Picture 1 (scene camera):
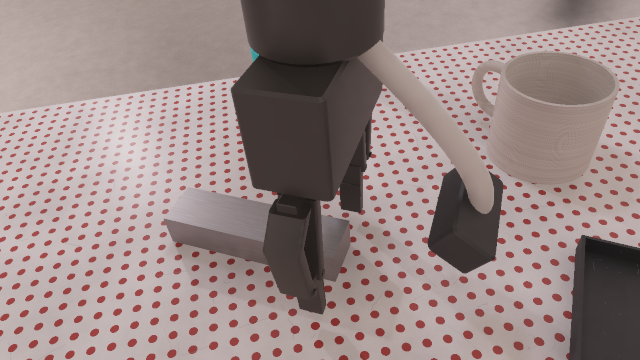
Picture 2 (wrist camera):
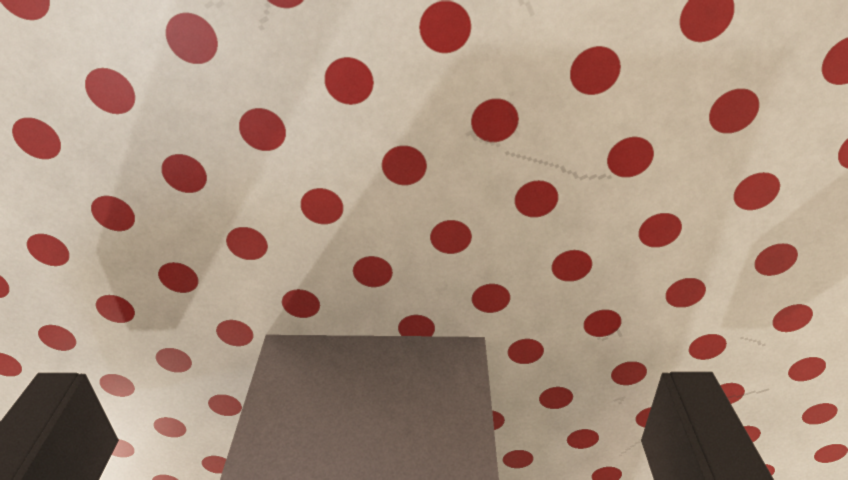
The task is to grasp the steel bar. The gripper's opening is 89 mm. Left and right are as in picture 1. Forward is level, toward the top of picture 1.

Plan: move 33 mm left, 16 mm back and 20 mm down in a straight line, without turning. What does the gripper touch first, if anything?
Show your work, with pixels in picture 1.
Path of the gripper's tip: (334, 252) to (292, 288)
Height above the table: 10 mm to -10 mm
After 21 mm, a finger hits the table at (303, 324).
Answer: The table
